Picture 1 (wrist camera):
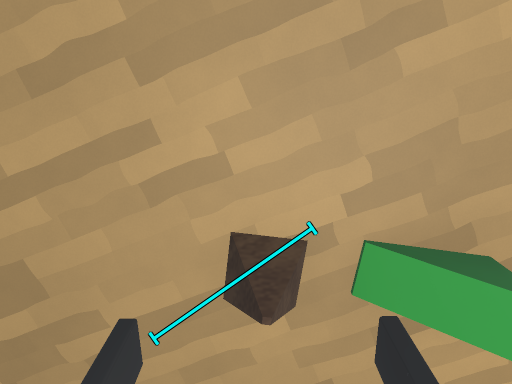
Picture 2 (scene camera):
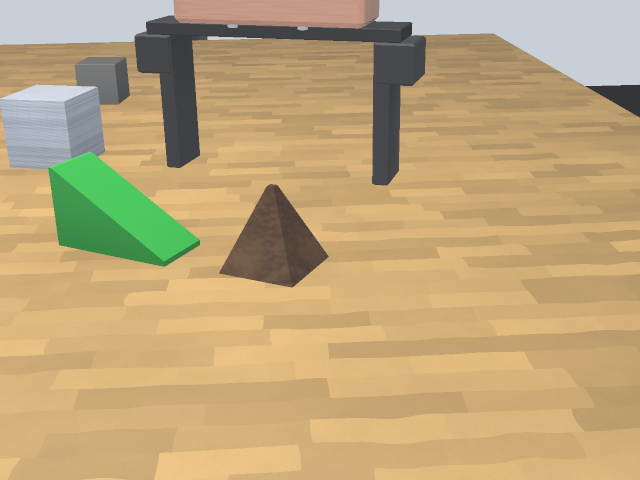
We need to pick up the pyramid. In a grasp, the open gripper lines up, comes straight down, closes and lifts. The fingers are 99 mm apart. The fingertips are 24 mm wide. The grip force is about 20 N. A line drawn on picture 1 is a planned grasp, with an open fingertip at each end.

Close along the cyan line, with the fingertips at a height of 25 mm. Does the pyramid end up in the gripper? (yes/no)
no
